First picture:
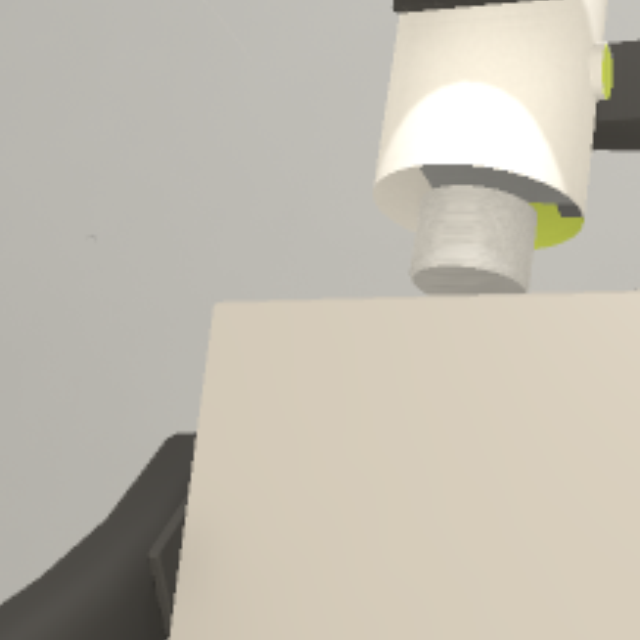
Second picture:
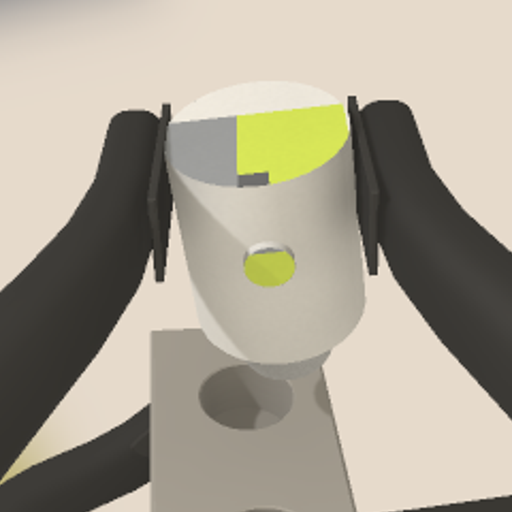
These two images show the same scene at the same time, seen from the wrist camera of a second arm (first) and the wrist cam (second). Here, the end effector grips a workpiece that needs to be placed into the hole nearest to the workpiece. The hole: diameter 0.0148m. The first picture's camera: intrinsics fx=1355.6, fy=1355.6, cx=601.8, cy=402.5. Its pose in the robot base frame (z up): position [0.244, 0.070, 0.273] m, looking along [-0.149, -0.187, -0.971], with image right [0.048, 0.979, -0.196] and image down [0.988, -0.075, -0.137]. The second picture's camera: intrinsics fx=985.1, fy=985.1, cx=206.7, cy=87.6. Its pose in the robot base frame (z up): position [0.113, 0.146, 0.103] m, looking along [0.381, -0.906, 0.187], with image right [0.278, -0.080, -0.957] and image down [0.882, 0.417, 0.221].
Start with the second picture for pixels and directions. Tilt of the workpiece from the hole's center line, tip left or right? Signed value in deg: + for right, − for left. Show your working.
Tip at (287, 346)
30 mm back along its center line: (263, 187)
If it were straight, that would be at (290, 172)
The difference has a component of 26.8 px left
At about 7.35 px/mm, that's 26.8 / 7.35 = 3.6 mm
Its rear end leans asin(3.6 / 30) = 7° that way, so its tip points right
So: +7

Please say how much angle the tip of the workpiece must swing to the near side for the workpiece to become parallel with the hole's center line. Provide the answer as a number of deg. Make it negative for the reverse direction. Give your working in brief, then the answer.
Tip at (287, 346)
30 mm back along its center line: (263, 187)
If it were straight, that would be at (290, 172)
The difference has a component of 12.6 px to the near side
At about 3.68 px/mm, that's 12.6 / 3.68 = 3.4 mm
Its rear end leans asin(3.4 / 30) = 7° that way, so its tip points to the far side
So: +7

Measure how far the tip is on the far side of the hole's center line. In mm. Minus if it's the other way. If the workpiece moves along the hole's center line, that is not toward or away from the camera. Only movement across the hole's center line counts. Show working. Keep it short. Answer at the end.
The second picture: tip at (287, 346), hole at (246, 394)
The first picture: tip at (469, 287), hole at (423, 360)
Let g be the gap along the axis, d the offset away from the second picture's camera, and s the offset to the right in the second picture
s ≈ 6.2 mm
In the second picture it looks 6.9 mm out along the axis: 0.74 g + 0.67 d - 0.02 s = 6.9
In the first picture it looks 8.7 mm out along the axis: 0.91 g - 0.14 d - 0.4 s = 8.7
Solving: g = 11.9 mm, d = -2.6 mm
So: -2.6

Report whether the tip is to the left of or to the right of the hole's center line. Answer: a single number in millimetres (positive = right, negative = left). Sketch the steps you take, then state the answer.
Tip at (287, 346), hole at (246, 394)
Gap along the axis ≈ 11.9 mm
Pushed straight in, it lands at (286, 408)
Its miss has a component of 39.5 px right
Scale that way ≈ 6.38 px/mm
Offset = 39.5 / 6.38 = 6.2 mm
So: +6.2

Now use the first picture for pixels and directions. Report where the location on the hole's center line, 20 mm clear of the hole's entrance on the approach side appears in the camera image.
(433, 200)

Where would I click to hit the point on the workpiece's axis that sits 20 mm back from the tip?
(489, 128)

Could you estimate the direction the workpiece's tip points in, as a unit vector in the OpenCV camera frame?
[-0.10, 0.96, -0.26]

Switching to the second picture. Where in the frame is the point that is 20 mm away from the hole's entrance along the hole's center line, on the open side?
(246, 290)

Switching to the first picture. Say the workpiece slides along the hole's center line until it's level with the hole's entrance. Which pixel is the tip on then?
(464, 382)
